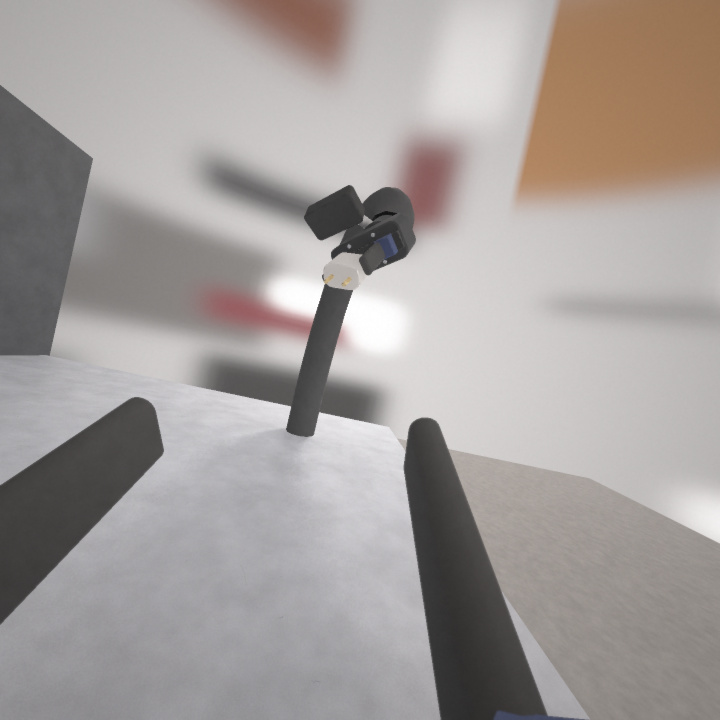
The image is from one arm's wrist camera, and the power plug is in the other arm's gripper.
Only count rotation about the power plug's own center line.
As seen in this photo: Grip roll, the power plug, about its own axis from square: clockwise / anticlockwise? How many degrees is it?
29.4° clockwise
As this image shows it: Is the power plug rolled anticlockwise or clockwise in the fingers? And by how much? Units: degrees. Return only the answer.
29.4° clockwise
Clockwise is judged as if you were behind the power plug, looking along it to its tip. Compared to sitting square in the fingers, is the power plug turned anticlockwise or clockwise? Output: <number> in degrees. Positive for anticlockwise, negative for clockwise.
29.4
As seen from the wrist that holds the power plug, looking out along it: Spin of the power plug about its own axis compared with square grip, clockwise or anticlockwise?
Anticlockwise
